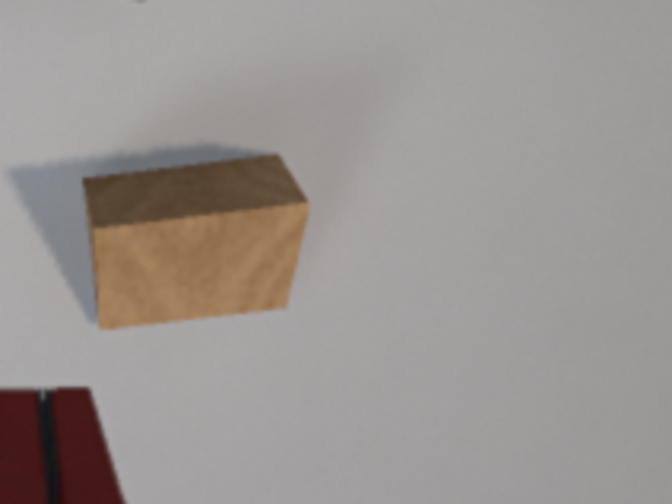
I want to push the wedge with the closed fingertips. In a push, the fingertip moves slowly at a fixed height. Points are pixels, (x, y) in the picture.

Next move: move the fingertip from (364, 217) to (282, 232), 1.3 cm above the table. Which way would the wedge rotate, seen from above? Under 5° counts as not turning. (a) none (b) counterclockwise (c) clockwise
a

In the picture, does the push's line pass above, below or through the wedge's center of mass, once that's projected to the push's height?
Through it

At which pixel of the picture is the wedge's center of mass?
(190, 240)

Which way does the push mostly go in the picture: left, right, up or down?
left
